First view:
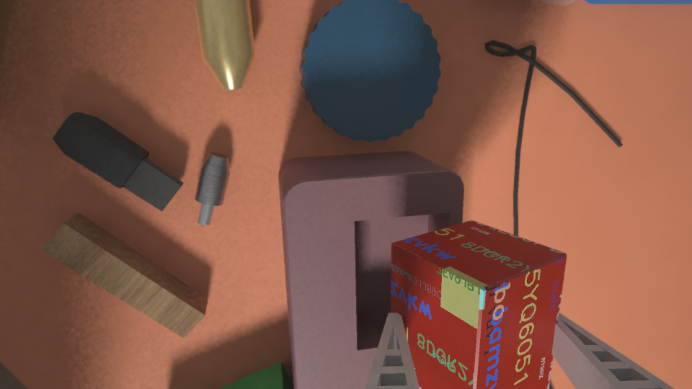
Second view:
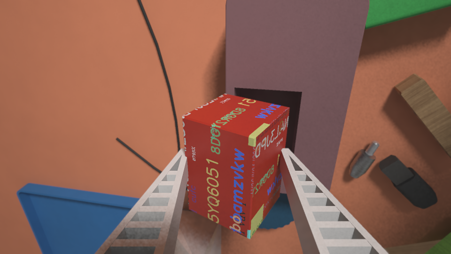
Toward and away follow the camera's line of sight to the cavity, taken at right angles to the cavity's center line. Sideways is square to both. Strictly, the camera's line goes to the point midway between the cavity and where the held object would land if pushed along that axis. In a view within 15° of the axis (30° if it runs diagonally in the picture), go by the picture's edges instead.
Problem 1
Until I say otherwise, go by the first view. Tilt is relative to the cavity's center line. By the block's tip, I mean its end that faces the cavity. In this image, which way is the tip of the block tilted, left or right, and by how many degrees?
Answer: Left, 17 degrees

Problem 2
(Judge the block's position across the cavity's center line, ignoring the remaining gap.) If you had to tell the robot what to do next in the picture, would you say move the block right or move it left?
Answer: I'd say move it left.

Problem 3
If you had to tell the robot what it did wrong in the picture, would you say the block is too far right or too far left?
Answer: I'd say it's too far right.

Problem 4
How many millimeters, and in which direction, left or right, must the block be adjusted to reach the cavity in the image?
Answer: 4.5 mm, left
